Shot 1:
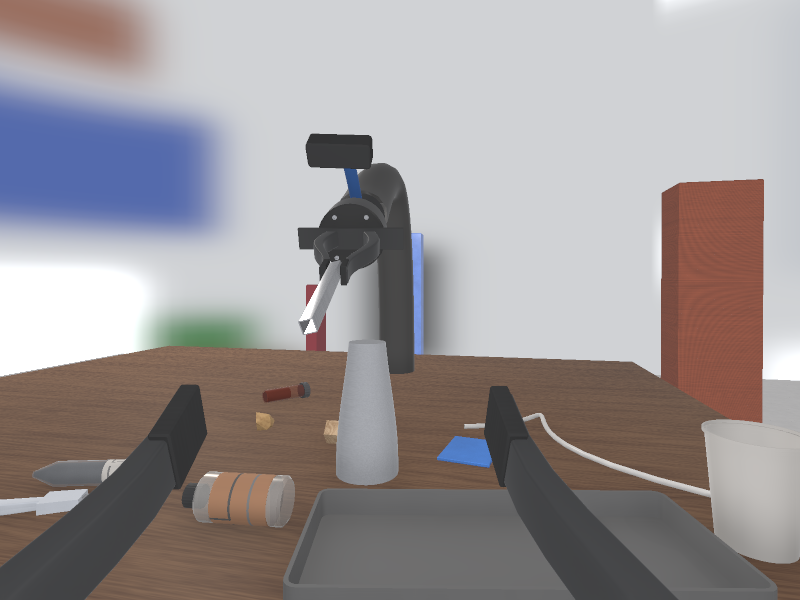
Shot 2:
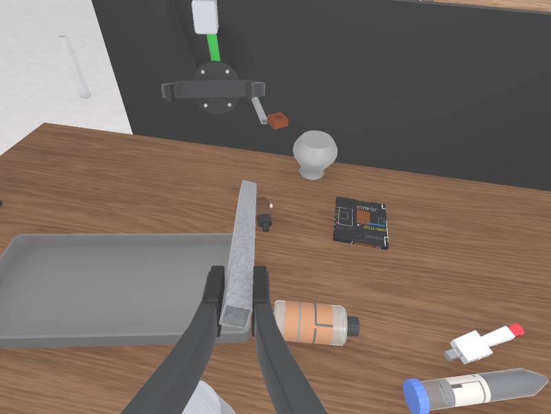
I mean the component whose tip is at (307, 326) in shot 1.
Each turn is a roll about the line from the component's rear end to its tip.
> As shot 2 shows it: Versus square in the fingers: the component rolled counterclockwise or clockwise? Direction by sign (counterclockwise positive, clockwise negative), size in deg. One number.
-14

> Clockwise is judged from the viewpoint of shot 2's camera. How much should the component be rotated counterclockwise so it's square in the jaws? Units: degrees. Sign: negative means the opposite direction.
14

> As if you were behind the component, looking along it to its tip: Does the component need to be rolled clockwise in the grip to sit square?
no
